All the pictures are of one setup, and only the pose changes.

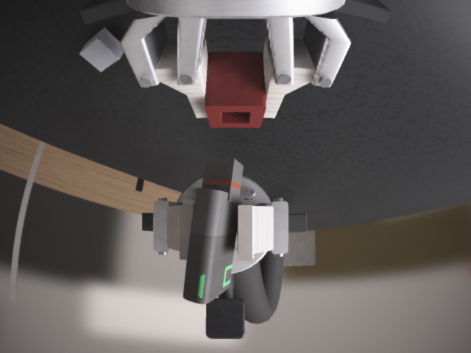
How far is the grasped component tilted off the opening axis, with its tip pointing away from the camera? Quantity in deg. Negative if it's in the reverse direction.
0
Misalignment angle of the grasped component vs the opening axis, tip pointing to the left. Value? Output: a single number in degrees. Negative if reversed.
-8
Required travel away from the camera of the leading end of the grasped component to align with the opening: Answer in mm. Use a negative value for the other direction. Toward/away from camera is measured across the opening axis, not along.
-1.7

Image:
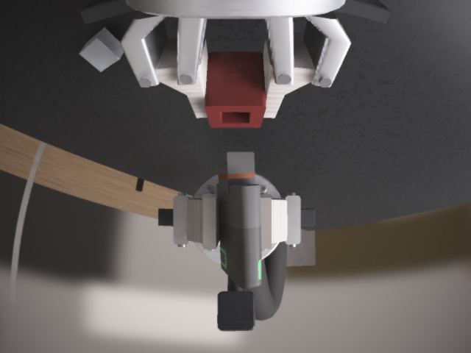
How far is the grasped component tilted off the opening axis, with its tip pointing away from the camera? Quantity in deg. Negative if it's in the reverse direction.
-10
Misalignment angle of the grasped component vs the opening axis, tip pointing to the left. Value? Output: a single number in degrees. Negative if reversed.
2
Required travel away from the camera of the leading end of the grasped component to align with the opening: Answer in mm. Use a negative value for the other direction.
-4.3

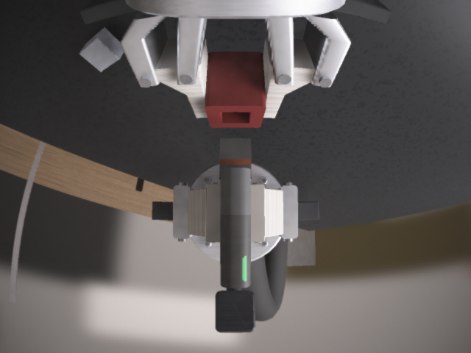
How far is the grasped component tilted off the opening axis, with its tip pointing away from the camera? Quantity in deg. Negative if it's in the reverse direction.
0
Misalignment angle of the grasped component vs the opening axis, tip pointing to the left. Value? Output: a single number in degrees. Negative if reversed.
0
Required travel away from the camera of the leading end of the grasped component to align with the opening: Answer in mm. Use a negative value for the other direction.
0.0

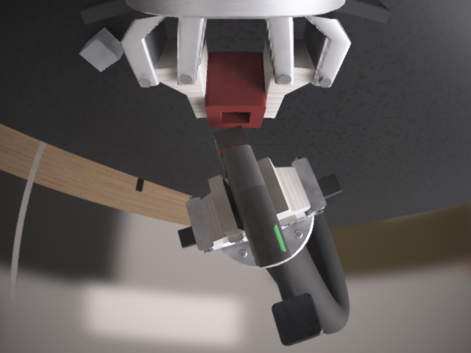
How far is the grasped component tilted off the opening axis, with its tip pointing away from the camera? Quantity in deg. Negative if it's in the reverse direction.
12
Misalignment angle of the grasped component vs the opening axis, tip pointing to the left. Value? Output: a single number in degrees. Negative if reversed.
17
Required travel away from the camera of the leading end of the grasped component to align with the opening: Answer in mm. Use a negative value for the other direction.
-4.0

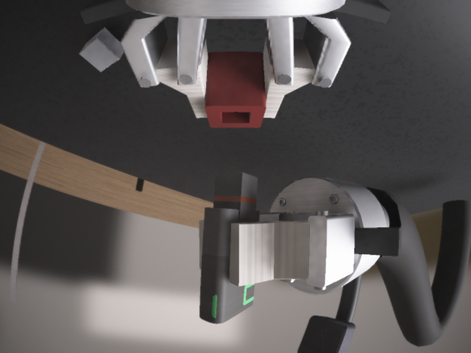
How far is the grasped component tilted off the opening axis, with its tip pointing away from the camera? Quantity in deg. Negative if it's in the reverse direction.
0
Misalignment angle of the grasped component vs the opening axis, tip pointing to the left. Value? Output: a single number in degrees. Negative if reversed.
-4
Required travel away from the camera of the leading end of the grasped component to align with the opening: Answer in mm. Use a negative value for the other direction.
1.9

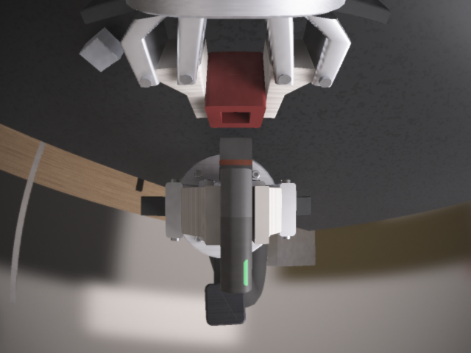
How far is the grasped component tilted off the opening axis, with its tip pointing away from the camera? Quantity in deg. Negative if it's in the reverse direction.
0
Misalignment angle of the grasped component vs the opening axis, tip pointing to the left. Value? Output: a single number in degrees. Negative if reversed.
0
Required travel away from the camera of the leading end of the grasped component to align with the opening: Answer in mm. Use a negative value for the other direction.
2.7

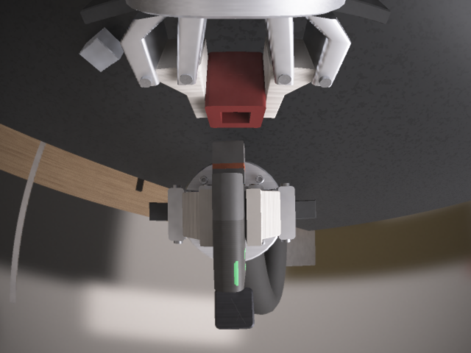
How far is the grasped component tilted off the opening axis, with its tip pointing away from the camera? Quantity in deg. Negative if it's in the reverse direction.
-2
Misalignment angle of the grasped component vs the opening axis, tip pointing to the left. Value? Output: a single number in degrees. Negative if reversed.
1
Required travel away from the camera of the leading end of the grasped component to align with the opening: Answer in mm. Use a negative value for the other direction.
1.0
